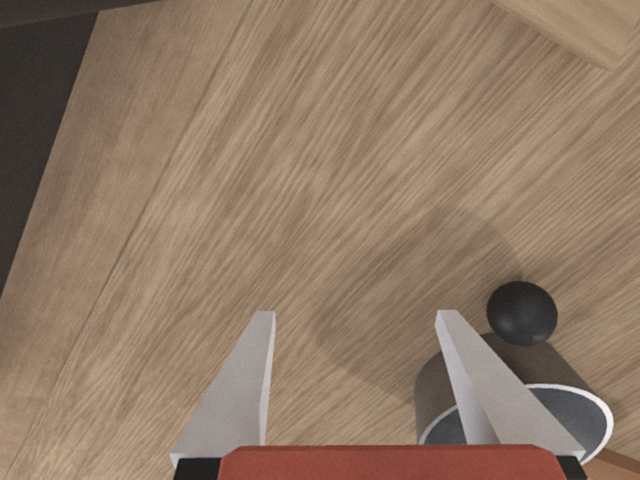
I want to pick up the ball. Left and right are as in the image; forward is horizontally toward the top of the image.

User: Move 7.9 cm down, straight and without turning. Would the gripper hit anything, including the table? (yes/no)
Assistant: no
